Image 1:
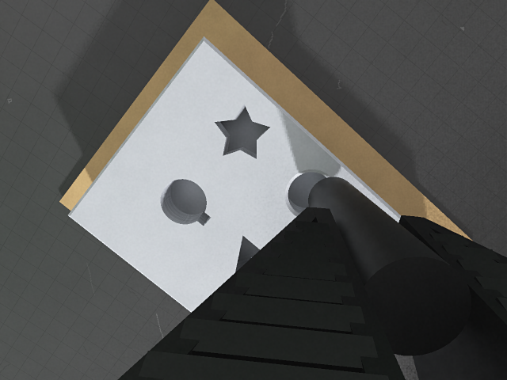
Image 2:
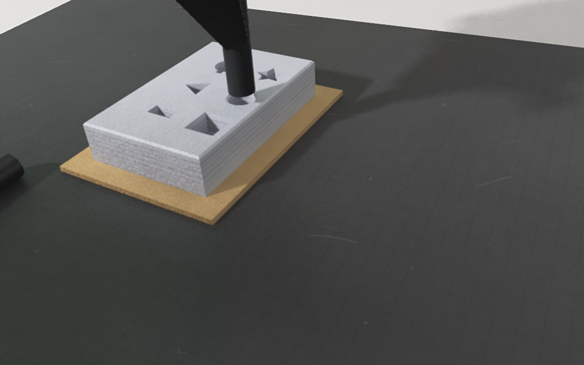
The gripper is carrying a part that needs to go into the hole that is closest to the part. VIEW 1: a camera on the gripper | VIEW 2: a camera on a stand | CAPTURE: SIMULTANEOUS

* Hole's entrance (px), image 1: (311, 195)
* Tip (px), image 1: (332, 200)
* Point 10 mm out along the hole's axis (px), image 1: (315, 203)
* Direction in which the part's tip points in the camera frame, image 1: [0.05, -0.22, 0.97]
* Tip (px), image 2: (241, 90)
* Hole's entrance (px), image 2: (241, 97)
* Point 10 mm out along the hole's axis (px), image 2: (239, 81)
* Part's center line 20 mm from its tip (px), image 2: (237, 56)
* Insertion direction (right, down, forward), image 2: [0.05, 0.80, 0.59]
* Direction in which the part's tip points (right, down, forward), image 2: [0.05, 0.80, 0.59]
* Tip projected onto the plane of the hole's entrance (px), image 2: (243, 102)
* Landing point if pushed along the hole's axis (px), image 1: (328, 195)
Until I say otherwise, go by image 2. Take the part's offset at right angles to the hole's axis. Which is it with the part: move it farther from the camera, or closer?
Move it farther from the camera, 5.5 mm.
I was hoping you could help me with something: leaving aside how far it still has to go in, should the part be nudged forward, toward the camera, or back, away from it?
back
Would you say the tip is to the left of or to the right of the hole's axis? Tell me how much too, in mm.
Right, 0.6 mm
